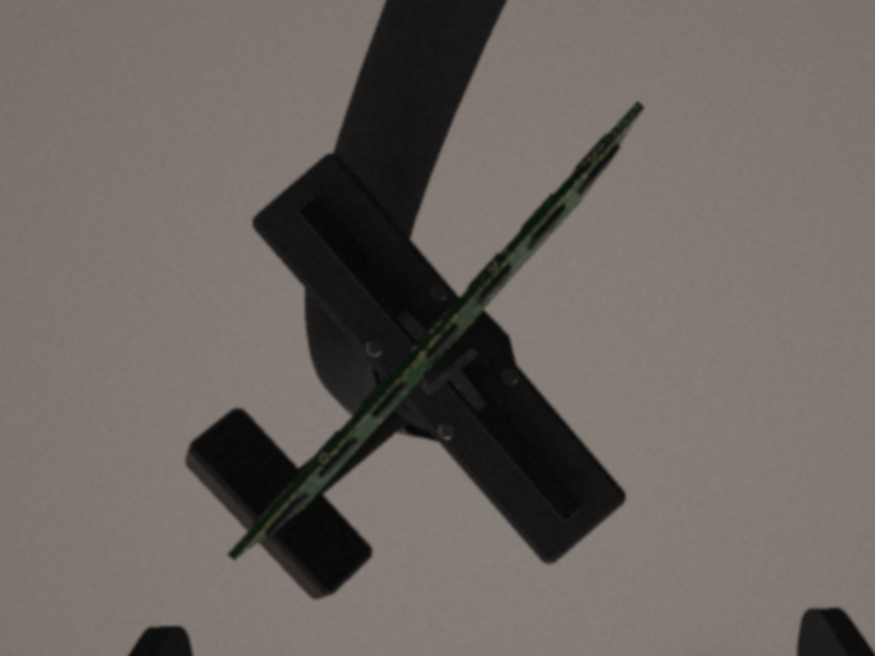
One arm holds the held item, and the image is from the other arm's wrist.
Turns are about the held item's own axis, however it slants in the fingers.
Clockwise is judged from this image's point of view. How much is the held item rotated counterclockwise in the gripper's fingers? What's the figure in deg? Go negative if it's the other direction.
7

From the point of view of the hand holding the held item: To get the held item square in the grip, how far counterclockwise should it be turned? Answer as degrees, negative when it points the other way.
7
